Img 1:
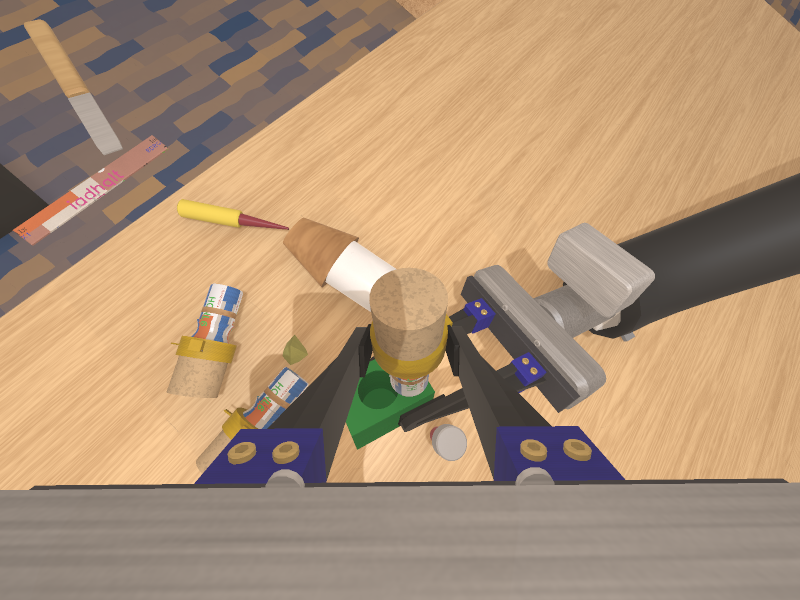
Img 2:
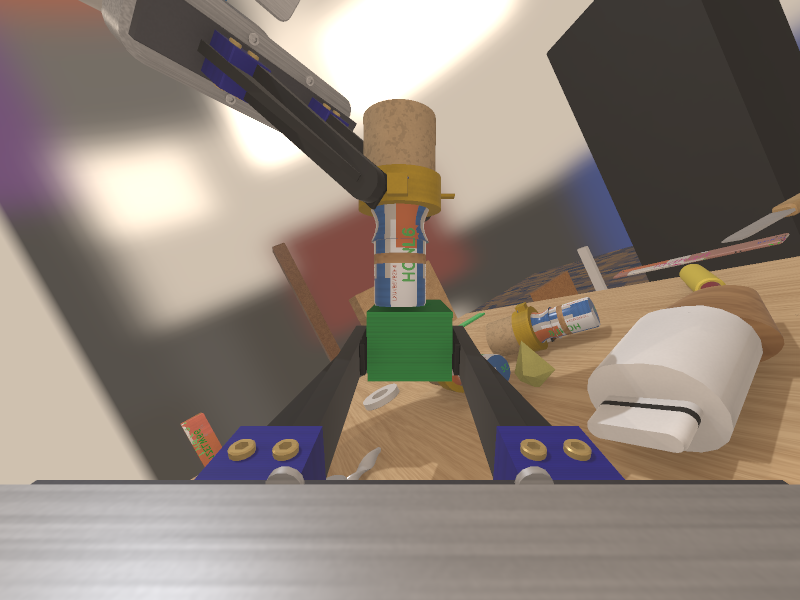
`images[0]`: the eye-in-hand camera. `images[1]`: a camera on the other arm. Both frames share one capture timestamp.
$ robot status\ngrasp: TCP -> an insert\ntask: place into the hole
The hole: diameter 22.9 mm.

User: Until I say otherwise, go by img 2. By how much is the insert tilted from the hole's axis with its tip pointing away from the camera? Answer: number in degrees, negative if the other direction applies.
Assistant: -2
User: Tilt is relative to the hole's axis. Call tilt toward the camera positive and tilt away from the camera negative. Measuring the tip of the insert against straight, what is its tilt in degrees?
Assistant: +2°
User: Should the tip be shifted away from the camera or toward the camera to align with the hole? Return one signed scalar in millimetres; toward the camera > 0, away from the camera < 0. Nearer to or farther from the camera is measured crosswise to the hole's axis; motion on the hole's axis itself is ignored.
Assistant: -18.0
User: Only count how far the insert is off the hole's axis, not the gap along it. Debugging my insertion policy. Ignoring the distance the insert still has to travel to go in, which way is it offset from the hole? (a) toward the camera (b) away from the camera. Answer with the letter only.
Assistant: a
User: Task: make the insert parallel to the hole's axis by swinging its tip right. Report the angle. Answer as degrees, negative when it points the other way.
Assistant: 0
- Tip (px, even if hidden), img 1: (409, 378)
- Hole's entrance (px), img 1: (378, 389)
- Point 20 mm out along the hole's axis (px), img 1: (376, 373)
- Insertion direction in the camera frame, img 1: [-0.03, 0.62, 0.78]
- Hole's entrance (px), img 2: (408, 304)
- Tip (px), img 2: (400, 305)
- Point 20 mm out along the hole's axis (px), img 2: (408, 262)
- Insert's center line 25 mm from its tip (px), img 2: (400, 246)
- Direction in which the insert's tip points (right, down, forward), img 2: [0.00, 1.00, 0.06]
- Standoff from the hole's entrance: 1.6 mm
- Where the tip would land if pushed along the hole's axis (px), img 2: (400, 308)
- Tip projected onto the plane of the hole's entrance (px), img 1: (409, 379)
